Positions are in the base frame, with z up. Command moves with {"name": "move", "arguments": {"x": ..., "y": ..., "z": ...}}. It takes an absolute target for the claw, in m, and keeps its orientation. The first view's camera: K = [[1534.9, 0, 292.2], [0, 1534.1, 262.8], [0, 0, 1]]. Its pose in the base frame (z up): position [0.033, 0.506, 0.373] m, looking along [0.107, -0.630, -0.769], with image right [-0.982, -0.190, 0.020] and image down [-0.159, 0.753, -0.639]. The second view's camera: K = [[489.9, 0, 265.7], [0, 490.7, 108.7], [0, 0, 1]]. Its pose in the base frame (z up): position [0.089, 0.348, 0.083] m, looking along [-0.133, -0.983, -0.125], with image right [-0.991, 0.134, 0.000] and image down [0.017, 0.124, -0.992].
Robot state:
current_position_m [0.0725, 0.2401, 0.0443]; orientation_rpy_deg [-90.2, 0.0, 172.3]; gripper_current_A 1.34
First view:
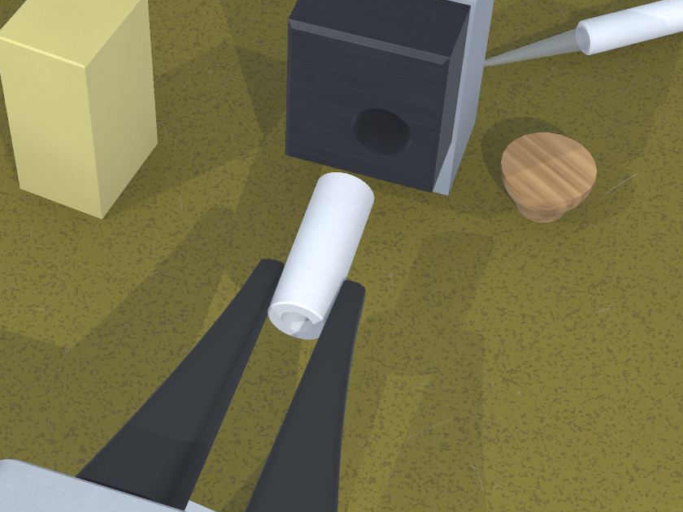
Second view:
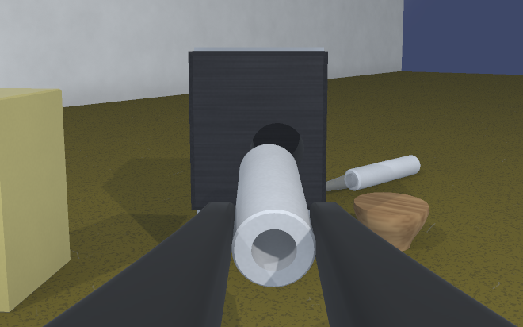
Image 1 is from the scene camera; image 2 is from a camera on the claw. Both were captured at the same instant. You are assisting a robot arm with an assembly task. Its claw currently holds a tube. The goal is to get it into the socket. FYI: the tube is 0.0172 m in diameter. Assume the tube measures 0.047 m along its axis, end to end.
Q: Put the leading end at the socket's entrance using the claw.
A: {"name": "move", "arguments": {"x": 0.0660, "y": 0.2155, "z": 0.0458}}
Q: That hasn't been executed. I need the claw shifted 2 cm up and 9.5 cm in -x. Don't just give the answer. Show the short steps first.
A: Now at [0.0725, 0.2401, 0.0443]
Move by [-0.0950, 0.0000, 0.0200]
x: 0.0725 - 0.0950 = -0.0225
y: 0.2401 + 0.0000 = 0.2401
z: 0.0443 + 0.0200 = 0.0643
=> {"name": "move", "arguments": {"x": -0.0225, "y": 0.2401, "z": 0.0643}}
